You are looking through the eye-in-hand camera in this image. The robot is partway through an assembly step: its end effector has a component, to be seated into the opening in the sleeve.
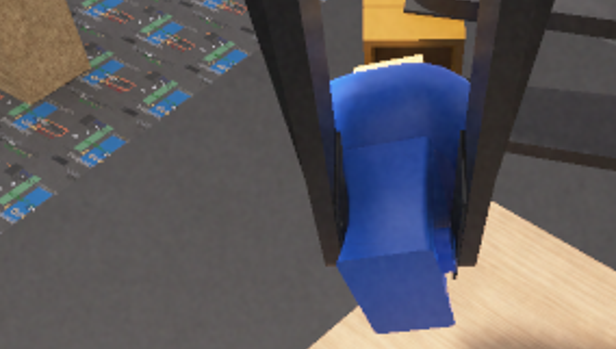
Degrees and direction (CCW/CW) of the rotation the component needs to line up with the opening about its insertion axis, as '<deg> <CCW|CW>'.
12.6 CW
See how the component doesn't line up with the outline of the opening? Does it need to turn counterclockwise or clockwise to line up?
clockwise
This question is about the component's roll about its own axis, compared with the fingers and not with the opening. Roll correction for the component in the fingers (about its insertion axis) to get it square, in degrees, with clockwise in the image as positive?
12.6°
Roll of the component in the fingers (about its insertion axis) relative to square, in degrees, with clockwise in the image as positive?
-12.6°
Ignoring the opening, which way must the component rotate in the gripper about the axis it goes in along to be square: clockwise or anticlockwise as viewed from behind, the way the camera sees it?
clockwise
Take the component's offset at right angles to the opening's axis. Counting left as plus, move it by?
-3.2 mm
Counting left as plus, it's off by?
3.2 mm
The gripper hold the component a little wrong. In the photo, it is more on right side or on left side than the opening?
Left side
